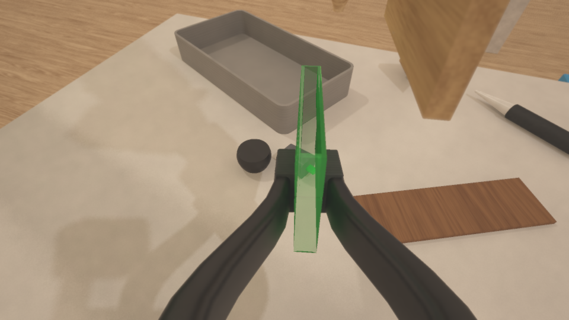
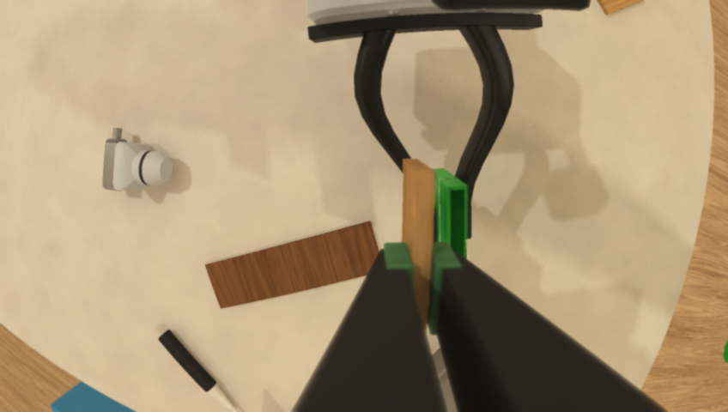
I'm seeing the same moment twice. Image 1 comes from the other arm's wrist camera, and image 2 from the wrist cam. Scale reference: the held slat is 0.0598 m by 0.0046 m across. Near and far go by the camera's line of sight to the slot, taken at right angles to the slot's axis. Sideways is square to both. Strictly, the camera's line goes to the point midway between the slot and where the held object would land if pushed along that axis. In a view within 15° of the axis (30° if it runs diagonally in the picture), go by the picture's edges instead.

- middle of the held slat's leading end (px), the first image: [406, 52]
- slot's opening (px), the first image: [311, 99]
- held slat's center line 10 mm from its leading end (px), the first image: [420, 9]
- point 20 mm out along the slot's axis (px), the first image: [314, 41]
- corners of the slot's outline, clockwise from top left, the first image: [304, 66], [317, 66], [321, 153], [300, 153]
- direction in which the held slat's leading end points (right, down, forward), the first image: [-0.01, 0.73, 0.68]
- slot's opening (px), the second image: [457, 261]
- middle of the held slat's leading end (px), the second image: [408, 248]
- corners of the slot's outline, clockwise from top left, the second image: [450, 190], [464, 189], [461, 321], [449, 322]
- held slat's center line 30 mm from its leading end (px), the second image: [417, 285]
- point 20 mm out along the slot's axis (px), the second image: [469, 282]
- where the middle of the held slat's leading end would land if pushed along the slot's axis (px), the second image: [401, 227]
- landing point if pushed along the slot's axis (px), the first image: [386, 127]

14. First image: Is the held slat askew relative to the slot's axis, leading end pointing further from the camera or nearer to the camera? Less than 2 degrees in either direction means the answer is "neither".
further

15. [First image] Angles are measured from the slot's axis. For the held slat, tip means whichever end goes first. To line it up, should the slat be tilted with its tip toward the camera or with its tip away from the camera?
Tilt it 3° with its tip toward the camera.

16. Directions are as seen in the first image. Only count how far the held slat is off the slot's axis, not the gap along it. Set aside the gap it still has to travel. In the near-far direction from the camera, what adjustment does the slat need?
Move it farther from the camera.

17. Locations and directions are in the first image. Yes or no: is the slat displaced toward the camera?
Yes

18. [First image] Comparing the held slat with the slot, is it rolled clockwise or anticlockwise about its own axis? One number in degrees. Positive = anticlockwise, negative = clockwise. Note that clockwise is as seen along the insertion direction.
-4

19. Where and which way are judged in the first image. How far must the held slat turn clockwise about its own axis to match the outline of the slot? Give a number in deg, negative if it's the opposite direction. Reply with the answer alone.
-4

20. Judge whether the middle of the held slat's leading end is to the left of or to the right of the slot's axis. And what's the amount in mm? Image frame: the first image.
right, 25.3 mm

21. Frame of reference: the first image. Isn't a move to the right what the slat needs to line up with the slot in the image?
No

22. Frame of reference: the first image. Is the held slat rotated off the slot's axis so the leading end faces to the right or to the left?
left

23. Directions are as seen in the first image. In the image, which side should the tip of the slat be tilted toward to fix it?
Right

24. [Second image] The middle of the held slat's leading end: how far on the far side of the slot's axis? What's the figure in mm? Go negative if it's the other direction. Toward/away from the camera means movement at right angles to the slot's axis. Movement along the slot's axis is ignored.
-24.3

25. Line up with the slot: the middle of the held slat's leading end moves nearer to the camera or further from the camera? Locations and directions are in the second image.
further

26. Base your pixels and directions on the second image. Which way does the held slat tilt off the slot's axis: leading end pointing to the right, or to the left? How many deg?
0 degrees

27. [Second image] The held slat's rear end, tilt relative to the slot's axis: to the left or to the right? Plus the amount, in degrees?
0 degrees
